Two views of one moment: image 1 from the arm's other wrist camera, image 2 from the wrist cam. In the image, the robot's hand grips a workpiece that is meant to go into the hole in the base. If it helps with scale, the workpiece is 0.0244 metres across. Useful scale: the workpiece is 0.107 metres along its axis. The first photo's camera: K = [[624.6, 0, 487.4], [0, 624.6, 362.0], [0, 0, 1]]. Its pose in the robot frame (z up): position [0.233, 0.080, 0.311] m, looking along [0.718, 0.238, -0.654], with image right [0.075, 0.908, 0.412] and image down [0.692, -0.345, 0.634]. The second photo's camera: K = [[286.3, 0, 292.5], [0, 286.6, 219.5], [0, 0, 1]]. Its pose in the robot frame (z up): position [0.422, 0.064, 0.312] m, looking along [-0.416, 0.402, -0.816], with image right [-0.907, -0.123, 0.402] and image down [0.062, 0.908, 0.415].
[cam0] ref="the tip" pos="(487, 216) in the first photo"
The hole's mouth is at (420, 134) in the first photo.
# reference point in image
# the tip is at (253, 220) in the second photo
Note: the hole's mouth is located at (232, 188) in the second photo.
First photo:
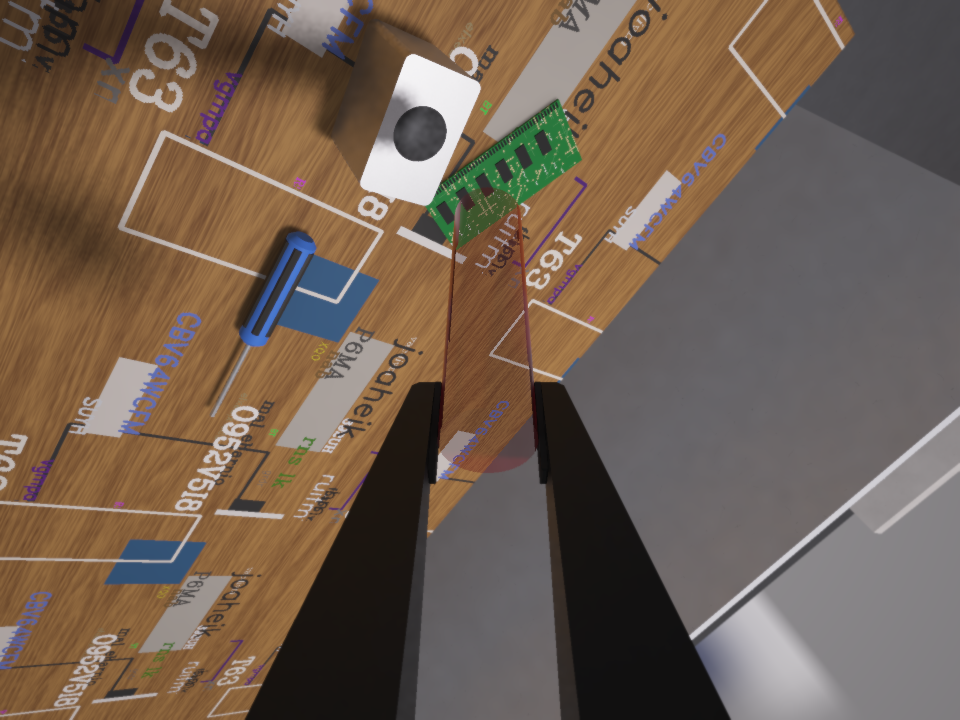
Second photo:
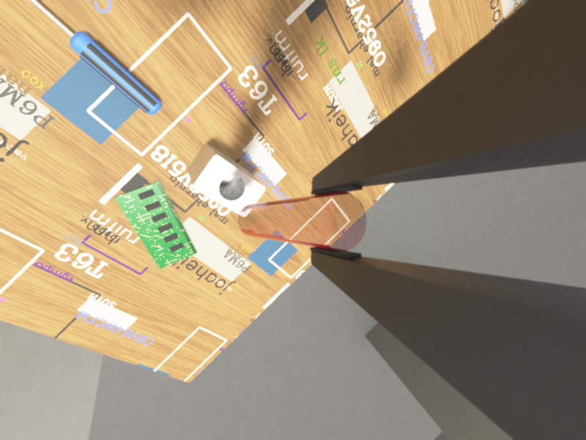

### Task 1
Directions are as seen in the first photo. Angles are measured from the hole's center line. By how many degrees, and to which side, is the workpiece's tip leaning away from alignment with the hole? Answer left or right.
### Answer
24.3 degrees, right

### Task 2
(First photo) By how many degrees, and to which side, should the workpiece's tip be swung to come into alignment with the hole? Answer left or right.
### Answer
24.3 degrees, left

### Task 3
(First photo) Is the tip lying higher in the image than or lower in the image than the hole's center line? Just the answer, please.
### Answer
Lower

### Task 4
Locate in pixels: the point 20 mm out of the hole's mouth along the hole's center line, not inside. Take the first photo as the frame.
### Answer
(436, 153)

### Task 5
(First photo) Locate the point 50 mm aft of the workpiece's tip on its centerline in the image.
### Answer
(487, 298)

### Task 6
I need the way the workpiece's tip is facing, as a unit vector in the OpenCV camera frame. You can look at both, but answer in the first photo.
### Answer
[0.00, -0.68, 0.73]

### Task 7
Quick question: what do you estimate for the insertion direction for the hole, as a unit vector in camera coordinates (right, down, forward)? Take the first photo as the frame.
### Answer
[-0.41, -0.63, 0.65]

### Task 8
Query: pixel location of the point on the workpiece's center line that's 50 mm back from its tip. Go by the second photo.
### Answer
(282, 220)

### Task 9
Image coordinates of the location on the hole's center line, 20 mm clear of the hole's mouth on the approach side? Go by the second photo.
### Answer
(237, 195)

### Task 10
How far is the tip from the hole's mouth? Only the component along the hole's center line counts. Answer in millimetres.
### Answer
73.6 mm

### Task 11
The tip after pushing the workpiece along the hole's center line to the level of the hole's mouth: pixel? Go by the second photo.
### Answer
(231, 187)

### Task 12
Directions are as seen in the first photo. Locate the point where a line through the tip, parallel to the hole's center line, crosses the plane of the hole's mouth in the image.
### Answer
(419, 137)

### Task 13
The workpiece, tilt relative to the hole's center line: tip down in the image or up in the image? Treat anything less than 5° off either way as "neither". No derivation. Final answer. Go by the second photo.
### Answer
Down

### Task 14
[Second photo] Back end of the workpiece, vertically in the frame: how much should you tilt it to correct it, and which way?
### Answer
23.4°, down
